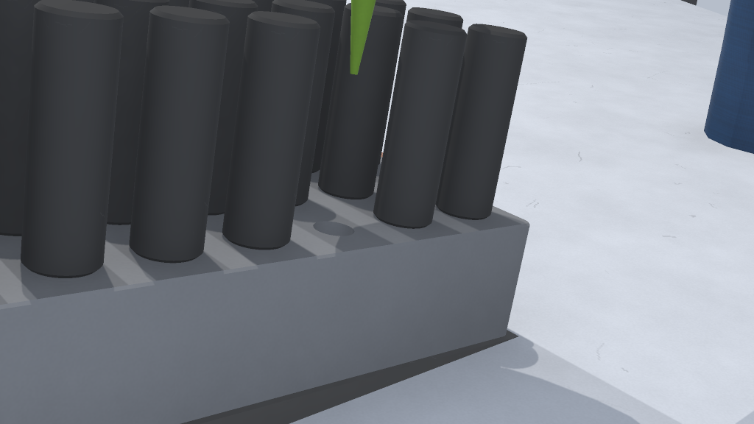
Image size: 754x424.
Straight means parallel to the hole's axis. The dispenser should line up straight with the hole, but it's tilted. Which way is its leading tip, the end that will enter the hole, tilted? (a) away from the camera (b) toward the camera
b
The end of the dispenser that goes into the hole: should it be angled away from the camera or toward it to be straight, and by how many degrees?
Away from the camera, 3°
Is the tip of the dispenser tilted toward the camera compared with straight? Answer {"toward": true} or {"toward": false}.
{"toward": true}
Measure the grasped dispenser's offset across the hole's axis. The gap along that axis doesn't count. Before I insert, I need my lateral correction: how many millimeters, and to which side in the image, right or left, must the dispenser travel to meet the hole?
1.1 mm, right
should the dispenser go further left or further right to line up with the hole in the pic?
further right
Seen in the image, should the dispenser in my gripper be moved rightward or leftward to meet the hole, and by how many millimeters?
Rightward, 1.1 mm
